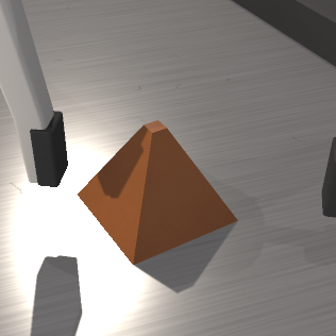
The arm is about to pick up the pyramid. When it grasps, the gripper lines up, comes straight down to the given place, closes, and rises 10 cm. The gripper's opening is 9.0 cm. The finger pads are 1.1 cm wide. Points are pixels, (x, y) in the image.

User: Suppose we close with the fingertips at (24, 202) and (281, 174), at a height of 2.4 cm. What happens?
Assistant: It slips out as the fingers close.
